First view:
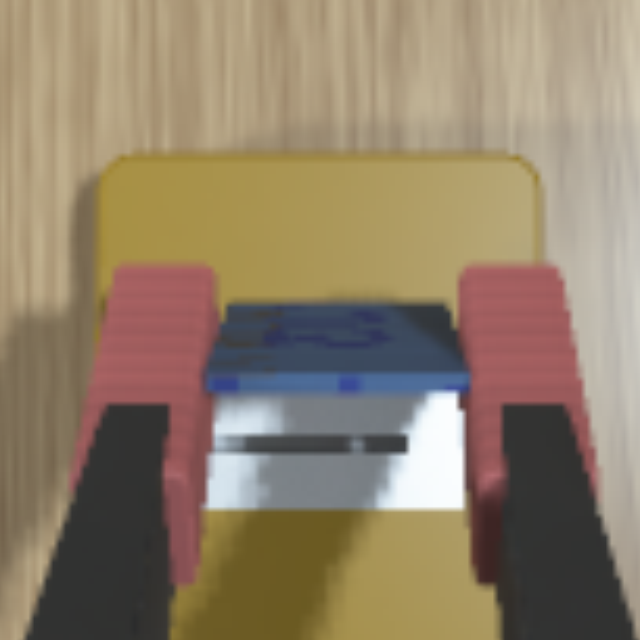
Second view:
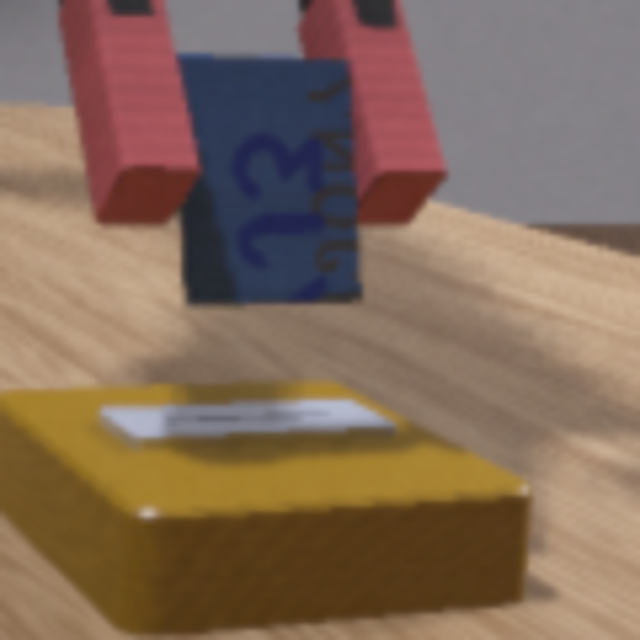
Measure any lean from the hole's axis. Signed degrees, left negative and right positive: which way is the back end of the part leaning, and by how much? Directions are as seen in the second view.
-6°
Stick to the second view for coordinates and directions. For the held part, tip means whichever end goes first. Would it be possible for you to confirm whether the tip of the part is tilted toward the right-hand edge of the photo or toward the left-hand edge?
It is tilted toward the right-hand edge.
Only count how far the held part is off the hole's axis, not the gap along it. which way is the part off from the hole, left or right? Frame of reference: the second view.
right
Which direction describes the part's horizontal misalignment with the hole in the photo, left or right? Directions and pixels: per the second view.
Right
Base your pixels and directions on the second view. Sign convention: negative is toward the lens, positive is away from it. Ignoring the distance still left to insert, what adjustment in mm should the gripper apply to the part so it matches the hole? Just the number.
15.7
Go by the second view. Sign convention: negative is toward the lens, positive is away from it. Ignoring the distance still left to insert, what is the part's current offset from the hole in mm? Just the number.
-15.7
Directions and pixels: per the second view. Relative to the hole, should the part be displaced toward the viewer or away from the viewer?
Away from the viewer
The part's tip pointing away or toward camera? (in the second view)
toward
